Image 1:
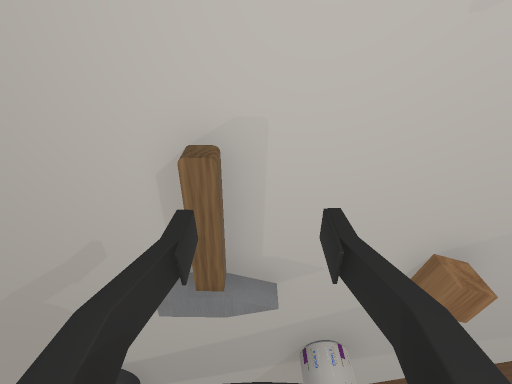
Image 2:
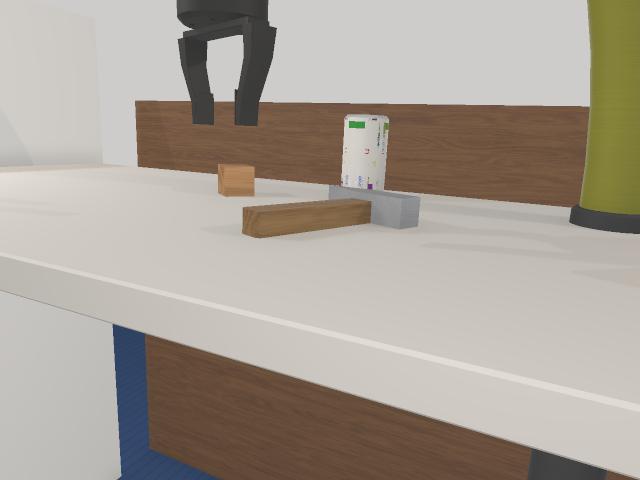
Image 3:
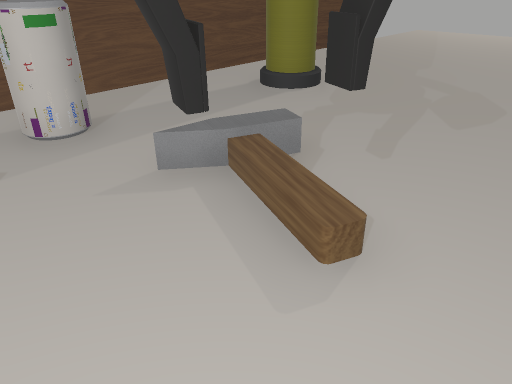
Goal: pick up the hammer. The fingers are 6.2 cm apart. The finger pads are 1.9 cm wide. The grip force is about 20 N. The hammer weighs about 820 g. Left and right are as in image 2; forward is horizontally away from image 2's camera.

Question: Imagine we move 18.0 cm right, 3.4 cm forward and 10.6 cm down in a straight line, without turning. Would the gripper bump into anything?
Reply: Yes.
